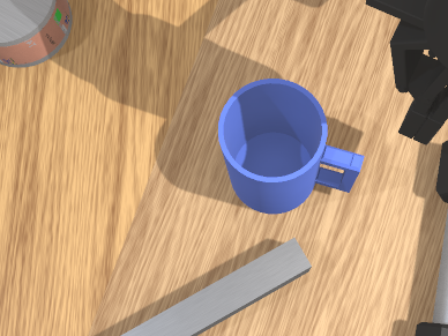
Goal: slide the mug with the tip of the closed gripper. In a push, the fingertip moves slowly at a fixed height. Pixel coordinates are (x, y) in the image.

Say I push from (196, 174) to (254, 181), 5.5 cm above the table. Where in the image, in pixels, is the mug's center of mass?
(280, 158)

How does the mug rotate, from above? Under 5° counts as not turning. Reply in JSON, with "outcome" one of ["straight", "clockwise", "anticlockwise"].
{"outcome": "anticlockwise"}
